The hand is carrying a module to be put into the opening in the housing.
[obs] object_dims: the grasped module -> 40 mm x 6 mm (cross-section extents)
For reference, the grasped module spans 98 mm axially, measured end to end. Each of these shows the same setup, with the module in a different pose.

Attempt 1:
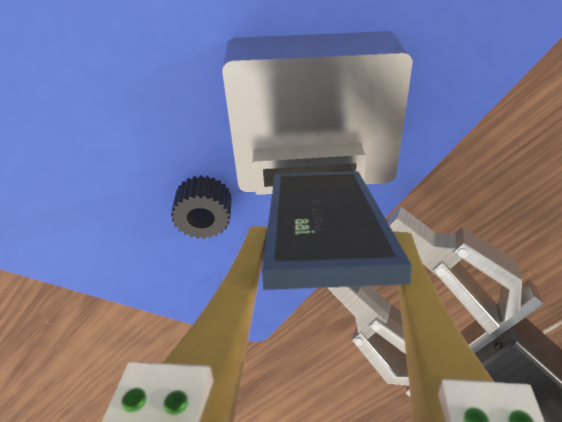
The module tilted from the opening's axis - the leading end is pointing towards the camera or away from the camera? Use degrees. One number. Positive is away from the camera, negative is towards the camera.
21
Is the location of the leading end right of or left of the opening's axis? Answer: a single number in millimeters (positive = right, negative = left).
2.9

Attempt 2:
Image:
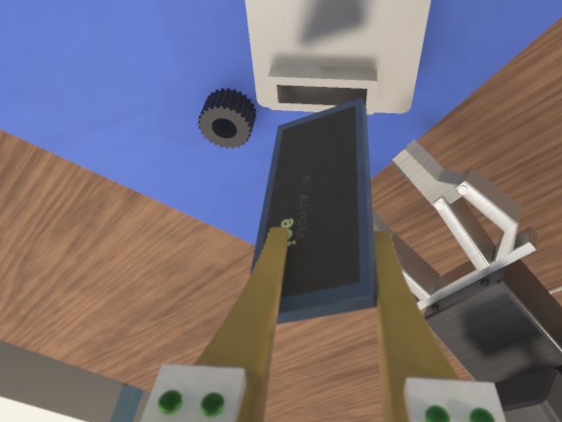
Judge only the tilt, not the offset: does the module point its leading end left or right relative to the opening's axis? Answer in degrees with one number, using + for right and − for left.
-2
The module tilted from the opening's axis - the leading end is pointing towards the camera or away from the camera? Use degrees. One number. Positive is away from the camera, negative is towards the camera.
3
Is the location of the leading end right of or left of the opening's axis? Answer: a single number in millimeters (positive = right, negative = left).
1.0

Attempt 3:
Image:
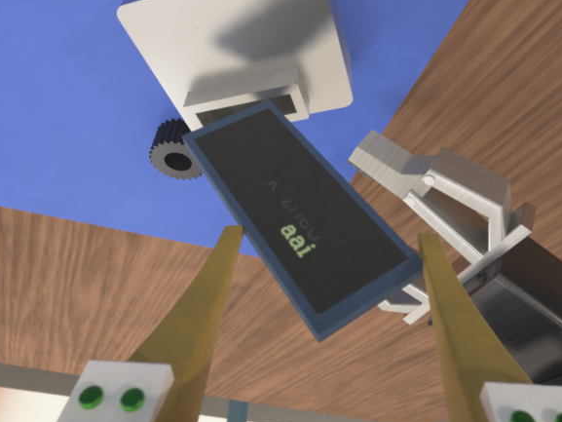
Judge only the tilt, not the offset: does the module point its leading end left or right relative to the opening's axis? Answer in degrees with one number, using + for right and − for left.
-33
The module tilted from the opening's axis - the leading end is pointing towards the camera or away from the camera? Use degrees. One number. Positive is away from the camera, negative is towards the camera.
12
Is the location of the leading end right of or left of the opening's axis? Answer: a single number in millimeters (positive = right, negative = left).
-6.8

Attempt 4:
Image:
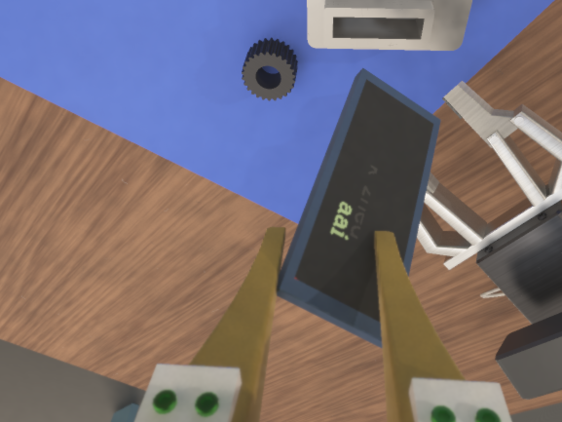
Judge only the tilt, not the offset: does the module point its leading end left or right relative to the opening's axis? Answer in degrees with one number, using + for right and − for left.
17
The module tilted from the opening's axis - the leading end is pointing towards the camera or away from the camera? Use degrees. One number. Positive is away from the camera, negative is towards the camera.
-7
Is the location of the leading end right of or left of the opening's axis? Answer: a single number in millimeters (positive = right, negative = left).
5.1

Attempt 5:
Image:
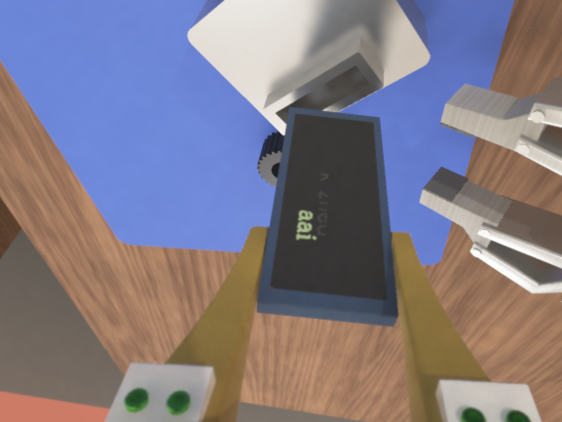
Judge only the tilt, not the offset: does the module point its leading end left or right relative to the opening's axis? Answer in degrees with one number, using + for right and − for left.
-3
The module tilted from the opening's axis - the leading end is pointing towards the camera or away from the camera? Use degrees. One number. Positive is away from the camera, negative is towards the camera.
5
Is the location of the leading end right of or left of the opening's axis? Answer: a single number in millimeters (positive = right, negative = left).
7.1

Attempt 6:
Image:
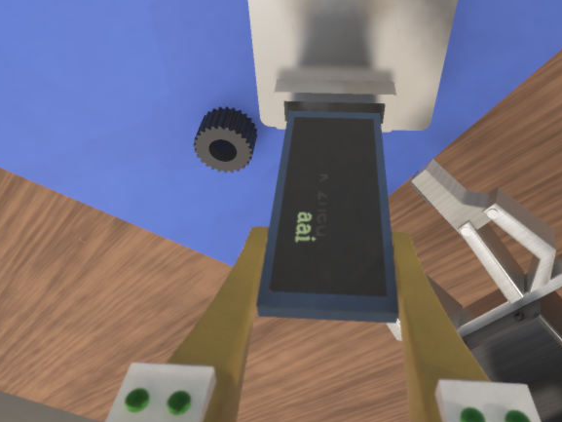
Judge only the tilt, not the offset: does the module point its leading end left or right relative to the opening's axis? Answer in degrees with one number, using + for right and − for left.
0
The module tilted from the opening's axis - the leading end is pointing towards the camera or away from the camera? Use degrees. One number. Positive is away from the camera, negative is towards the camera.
0
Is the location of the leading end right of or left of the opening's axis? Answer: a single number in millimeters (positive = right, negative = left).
0.0
